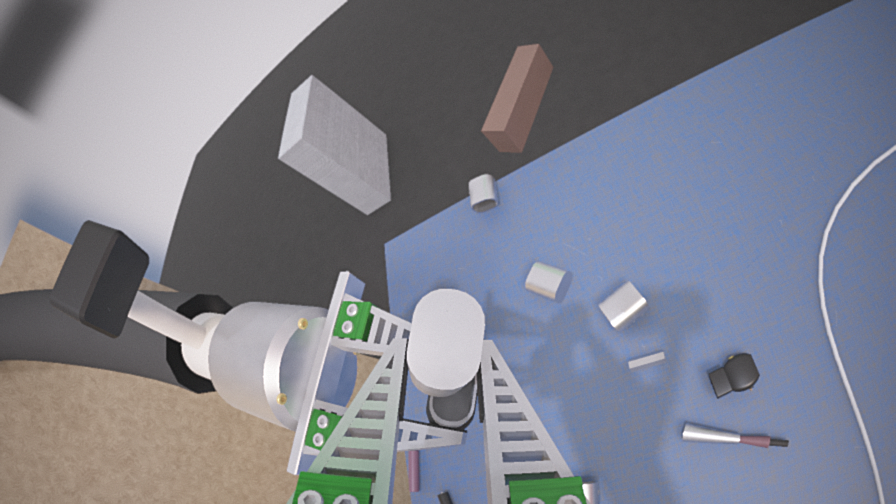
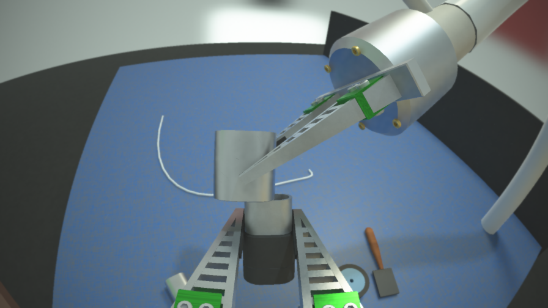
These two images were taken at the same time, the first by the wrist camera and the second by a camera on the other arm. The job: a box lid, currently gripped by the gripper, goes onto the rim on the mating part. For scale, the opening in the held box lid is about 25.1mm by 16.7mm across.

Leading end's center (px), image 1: (440, 355)
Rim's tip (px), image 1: (453, 391)
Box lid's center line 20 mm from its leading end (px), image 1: (444, 345)
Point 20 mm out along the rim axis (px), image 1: (455, 383)
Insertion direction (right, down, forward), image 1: [-0.02, 0.45, 0.90]
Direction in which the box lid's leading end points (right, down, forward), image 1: [-0.07, 0.40, 0.91]
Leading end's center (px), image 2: (243, 198)
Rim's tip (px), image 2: (268, 196)
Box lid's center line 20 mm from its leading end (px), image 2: (244, 155)
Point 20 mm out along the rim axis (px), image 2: (267, 156)
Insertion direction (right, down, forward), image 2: [0.01, 1.00, 0.06]
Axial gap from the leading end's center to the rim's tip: 1.0 mm
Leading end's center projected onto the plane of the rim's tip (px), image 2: (244, 200)
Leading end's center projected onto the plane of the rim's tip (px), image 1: (440, 356)

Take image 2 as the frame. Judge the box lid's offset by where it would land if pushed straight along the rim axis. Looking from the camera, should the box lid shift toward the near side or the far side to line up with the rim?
Far side

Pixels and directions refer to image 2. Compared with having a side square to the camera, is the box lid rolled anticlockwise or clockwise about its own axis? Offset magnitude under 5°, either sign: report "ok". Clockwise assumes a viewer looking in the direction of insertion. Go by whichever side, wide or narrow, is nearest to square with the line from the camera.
ok

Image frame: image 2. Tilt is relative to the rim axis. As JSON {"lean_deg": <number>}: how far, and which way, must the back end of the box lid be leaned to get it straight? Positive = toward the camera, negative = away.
{"lean_deg": 3}

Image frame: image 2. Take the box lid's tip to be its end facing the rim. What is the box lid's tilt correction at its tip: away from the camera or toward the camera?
The tip needs 3° away from the camera.

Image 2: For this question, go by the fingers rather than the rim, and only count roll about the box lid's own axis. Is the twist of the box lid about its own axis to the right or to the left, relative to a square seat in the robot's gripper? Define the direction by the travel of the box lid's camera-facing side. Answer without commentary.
Left

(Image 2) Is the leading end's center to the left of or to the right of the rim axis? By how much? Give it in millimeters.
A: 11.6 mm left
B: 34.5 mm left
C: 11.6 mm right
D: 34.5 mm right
A
